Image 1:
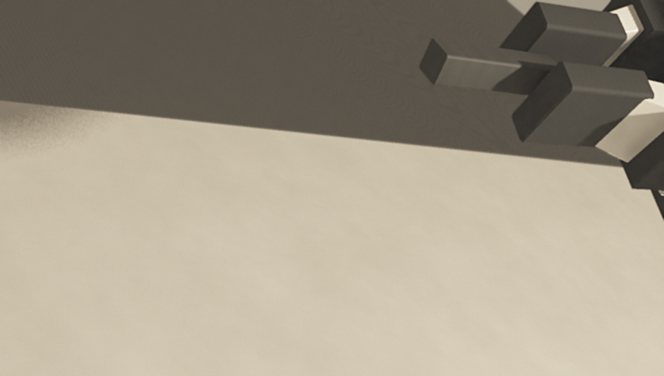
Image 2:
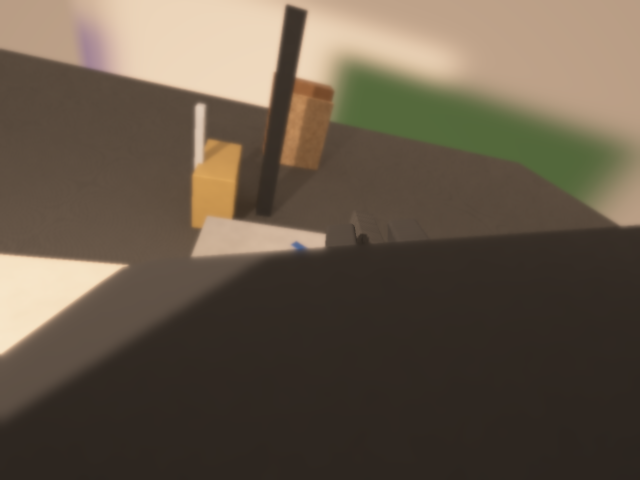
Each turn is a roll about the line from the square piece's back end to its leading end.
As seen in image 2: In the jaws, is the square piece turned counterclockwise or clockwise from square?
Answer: clockwise

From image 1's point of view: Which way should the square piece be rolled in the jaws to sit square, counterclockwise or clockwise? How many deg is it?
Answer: 19.9° clockwise

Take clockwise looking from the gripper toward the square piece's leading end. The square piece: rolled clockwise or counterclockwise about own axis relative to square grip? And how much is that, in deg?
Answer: 19.9° clockwise
